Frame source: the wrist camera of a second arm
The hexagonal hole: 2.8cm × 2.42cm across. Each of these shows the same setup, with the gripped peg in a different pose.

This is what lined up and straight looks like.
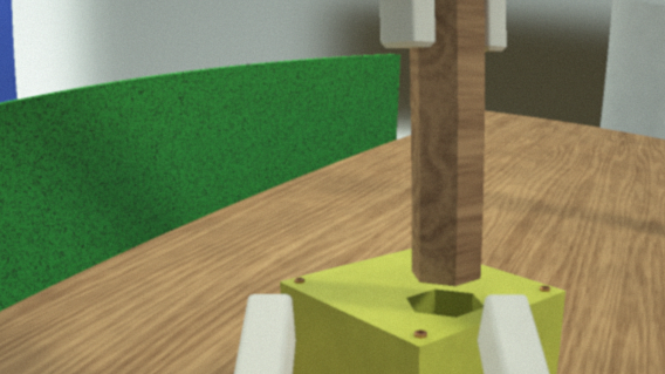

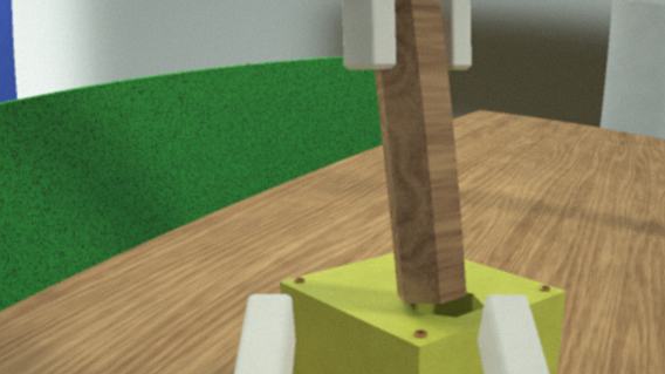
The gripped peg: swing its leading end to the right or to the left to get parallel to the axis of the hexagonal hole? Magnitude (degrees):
5° left
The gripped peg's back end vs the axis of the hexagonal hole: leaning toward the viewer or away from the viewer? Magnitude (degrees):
6° away
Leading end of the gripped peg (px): (431, 295)
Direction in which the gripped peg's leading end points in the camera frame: [0.11, 0.96, 0.27]
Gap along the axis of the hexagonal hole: 4.1 mm

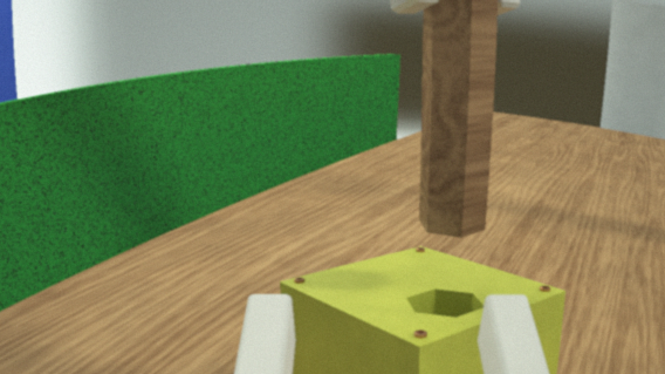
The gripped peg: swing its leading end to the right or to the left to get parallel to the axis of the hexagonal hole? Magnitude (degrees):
2° right
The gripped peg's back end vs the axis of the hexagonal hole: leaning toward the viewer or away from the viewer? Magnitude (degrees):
8° toward
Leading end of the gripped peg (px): (451, 224)
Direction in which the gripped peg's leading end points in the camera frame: [0.01, 0.87, 0.50]
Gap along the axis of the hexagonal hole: 23.5 mm

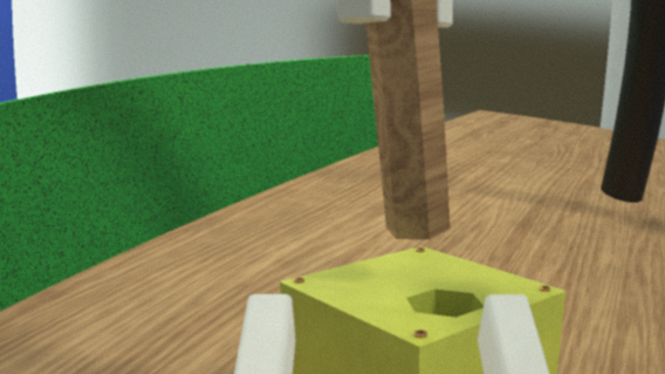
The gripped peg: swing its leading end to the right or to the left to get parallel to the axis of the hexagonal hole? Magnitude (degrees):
3° left
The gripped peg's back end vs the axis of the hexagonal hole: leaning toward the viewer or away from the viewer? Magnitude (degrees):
9° toward
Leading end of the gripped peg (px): (417, 227)
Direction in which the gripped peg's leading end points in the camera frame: [0.11, 0.86, 0.51]
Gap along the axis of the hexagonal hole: 19.6 mm
